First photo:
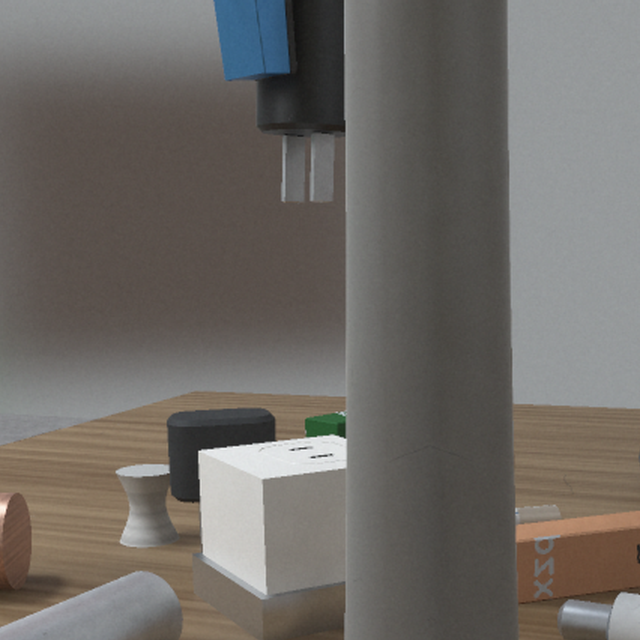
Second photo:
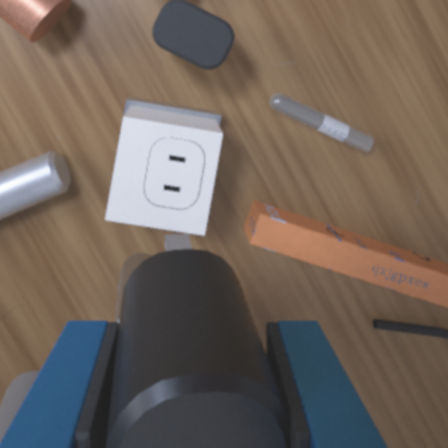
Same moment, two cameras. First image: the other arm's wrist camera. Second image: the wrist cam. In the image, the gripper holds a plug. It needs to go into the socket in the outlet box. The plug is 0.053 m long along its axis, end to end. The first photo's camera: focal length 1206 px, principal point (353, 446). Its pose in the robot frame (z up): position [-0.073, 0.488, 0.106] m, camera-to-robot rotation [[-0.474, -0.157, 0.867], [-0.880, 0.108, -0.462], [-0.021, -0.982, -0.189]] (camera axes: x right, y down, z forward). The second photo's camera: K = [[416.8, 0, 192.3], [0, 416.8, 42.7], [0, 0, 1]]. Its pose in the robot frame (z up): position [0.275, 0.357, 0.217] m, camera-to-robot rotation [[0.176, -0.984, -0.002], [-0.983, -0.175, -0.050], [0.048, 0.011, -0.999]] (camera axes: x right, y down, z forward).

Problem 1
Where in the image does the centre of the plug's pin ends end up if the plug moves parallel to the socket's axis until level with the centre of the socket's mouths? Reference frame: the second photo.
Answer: (175, 175)
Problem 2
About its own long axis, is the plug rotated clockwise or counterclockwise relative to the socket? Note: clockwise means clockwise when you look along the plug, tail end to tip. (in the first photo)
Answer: Counterclockwise
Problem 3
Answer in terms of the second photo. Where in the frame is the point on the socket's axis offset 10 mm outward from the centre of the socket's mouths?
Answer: (174, 181)
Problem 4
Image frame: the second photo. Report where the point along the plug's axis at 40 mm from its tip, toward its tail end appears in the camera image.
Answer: (192, 391)
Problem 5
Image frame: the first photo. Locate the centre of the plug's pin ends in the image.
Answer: (307, 202)
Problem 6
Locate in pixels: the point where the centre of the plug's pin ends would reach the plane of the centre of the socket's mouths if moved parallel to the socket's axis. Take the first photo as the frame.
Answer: (314, 452)
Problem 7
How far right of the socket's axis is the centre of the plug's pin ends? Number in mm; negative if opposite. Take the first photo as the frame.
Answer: +0.7
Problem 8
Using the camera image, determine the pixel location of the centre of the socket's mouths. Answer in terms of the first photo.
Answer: (311, 452)
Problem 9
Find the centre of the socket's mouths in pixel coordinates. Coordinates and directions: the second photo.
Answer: (174, 173)
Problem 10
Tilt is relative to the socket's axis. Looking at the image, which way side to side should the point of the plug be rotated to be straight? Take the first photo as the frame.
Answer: Right
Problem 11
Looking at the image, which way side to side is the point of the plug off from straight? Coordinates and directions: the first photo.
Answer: Left
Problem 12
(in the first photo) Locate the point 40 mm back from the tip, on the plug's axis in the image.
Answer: (310, 44)
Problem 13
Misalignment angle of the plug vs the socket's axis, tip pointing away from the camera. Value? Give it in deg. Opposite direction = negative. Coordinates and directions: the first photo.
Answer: -1.3
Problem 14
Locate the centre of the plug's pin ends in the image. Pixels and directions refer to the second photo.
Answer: (176, 260)
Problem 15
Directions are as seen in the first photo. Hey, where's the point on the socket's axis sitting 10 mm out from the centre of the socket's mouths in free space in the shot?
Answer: (310, 416)
